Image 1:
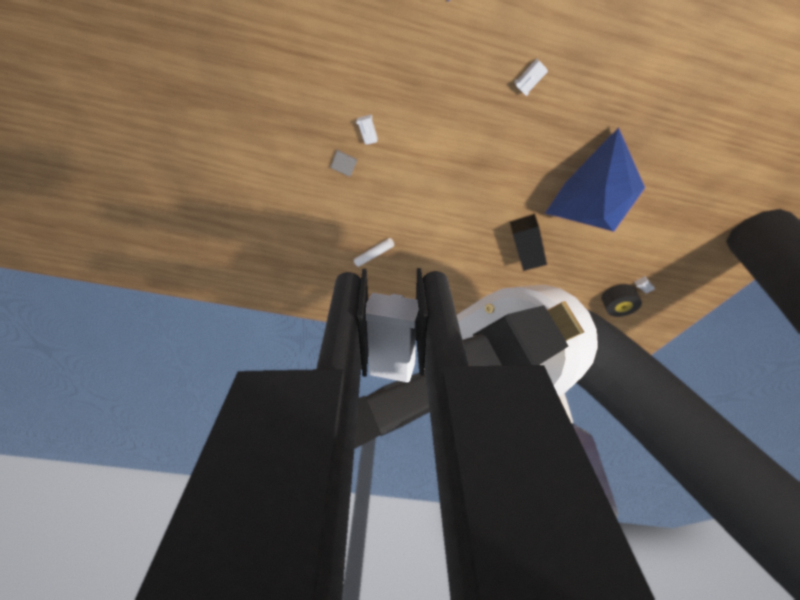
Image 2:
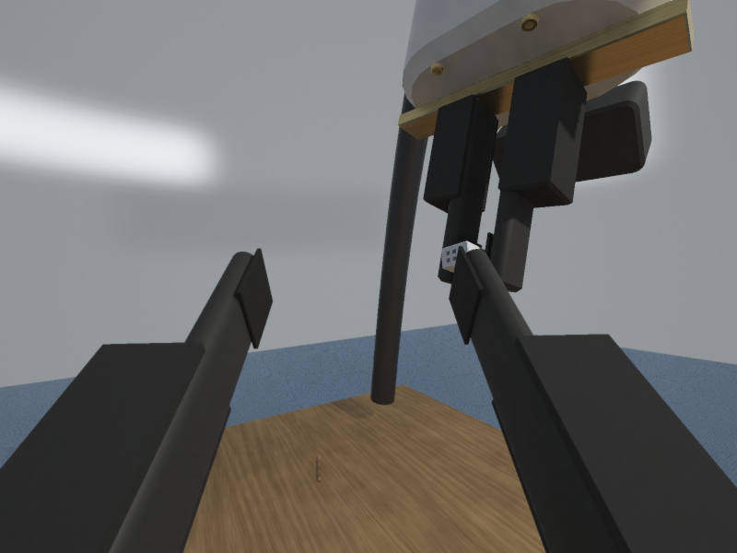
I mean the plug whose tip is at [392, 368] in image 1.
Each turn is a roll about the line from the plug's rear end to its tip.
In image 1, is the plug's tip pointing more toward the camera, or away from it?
away
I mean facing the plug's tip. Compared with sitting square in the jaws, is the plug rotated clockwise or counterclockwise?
counterclockwise
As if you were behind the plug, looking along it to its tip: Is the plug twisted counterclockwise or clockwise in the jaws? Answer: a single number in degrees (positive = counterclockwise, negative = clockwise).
-15
